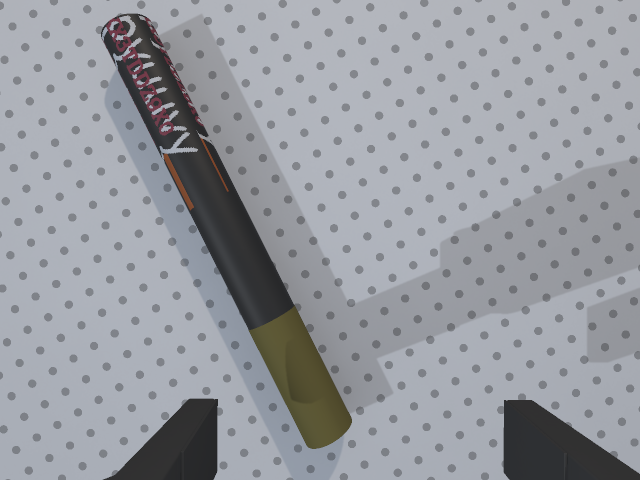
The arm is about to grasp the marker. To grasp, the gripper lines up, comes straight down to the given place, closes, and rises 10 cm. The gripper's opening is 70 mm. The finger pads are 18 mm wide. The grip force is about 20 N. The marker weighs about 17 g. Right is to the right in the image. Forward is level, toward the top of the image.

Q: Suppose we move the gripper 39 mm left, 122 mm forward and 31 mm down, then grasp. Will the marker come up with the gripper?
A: No.

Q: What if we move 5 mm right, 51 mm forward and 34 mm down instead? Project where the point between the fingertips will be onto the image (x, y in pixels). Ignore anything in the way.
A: (366, 230)

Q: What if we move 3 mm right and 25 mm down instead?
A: (362, 394)

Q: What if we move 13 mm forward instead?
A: (360, 383)

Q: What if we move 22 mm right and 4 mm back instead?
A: (448, 452)

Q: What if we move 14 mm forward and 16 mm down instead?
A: (354, 358)

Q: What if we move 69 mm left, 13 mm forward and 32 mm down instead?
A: (139, 347)
